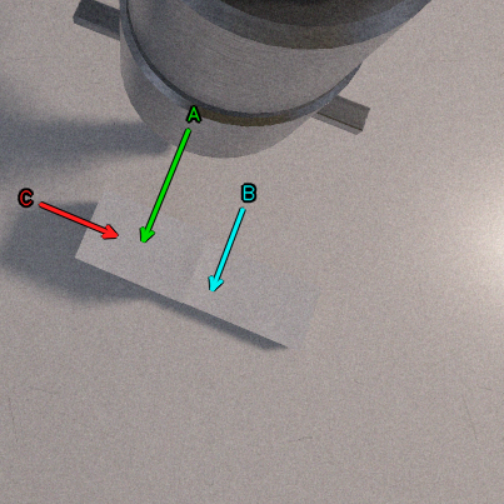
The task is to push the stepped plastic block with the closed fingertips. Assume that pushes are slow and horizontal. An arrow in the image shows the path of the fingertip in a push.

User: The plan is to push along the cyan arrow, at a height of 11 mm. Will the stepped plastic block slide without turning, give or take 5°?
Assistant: No
